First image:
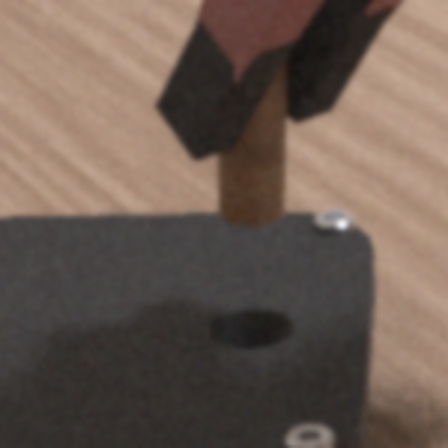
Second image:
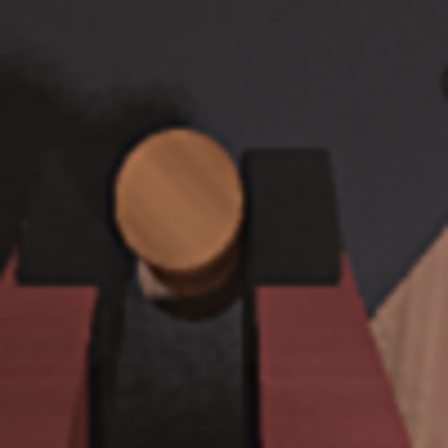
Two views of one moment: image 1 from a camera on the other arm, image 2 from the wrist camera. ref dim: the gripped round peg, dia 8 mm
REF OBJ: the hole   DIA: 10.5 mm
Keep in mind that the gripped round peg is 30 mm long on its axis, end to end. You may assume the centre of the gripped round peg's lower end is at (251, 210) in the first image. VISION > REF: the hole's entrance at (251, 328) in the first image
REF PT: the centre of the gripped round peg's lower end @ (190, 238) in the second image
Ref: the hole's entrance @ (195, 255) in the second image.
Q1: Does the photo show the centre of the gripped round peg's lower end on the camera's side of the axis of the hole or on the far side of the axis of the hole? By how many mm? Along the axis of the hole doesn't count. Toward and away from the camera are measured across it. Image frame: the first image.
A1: Camera's side, 1 mm
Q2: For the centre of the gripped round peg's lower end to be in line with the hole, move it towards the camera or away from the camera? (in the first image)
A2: Away
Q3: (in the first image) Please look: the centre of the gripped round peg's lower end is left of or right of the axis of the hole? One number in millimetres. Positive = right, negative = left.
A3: 1
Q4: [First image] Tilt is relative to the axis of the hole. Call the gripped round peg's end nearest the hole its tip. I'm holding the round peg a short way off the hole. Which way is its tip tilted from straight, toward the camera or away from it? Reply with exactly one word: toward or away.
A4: away
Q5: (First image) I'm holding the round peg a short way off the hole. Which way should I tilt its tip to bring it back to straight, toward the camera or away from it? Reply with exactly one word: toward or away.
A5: toward
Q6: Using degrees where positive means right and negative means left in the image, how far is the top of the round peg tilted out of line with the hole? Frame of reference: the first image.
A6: 3.2°
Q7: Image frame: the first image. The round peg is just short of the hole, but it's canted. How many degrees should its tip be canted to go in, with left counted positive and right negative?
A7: -3.2°
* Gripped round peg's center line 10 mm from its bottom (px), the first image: (251, 132)
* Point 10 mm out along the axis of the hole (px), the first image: (246, 253)
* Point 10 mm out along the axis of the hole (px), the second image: (192, 233)
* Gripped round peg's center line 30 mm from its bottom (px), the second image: (178, 198)
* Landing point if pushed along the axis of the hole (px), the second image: (194, 273)
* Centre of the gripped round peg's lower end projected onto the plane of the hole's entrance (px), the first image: (259, 332)
